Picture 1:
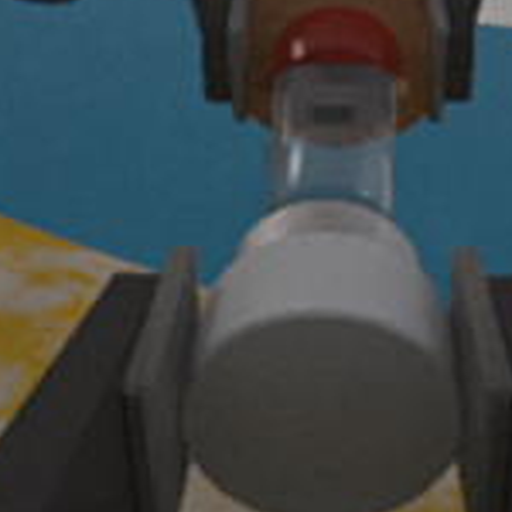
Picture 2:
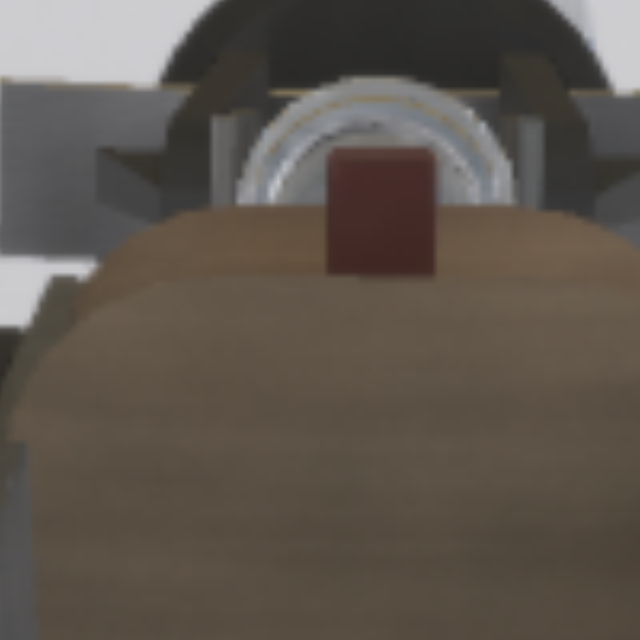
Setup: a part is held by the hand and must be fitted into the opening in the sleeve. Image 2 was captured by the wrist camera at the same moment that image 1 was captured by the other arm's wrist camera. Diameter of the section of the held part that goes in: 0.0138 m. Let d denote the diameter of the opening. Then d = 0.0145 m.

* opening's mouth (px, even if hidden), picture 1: [326, 283]
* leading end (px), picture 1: [328, 234]
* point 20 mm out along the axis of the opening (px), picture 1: [328, 202]
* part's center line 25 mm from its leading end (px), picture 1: [334, 121]
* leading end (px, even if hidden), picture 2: [374, 231]
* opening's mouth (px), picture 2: [375, 222]
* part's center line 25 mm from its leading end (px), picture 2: [376, 355]
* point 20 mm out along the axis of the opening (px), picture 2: [372, 246]
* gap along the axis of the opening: 12.0 mm
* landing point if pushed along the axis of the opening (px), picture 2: [376, 219]
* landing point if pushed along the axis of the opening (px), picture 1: [326, 286]
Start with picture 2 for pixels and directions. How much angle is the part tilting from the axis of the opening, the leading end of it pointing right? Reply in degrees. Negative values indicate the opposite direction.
-1
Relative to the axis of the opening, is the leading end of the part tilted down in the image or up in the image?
up
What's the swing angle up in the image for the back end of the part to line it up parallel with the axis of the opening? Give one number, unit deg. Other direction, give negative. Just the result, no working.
11
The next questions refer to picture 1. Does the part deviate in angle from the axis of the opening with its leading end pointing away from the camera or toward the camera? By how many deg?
11° away
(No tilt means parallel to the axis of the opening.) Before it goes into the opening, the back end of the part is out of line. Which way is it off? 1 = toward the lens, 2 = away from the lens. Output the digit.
1
